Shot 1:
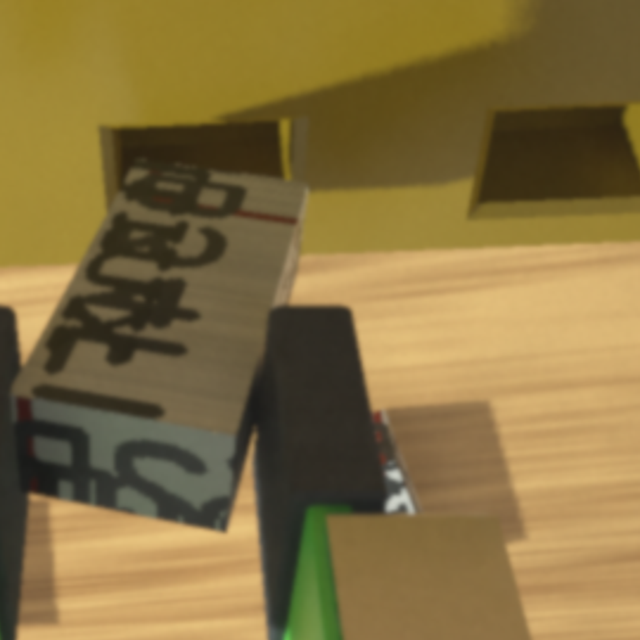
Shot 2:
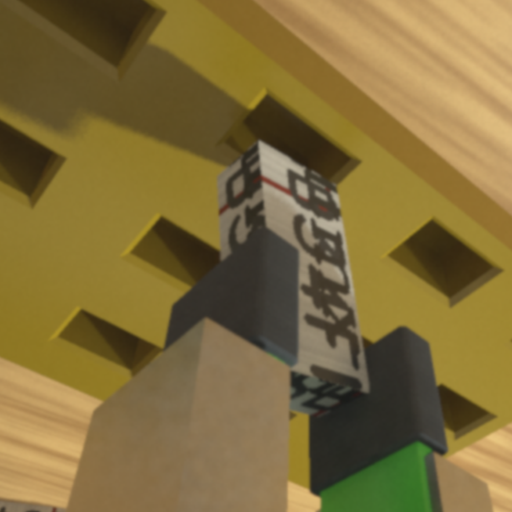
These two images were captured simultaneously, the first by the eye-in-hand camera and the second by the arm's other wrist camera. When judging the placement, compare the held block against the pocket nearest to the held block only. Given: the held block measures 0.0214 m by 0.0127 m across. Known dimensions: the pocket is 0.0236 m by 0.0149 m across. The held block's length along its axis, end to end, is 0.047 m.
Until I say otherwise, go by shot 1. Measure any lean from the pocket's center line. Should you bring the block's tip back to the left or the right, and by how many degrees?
The left, 14°
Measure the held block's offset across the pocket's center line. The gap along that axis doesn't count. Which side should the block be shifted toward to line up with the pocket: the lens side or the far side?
the far side
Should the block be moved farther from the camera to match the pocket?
Yes
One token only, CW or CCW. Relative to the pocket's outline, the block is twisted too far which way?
CW
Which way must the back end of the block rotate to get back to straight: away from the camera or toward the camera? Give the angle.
Away from the camera, 8°
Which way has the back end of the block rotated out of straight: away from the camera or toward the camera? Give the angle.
Toward the camera, 8°
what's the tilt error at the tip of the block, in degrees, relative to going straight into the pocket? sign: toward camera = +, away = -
-8°
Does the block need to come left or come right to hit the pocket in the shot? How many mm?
Left, 1.5 mm
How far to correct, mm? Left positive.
1.5 mm
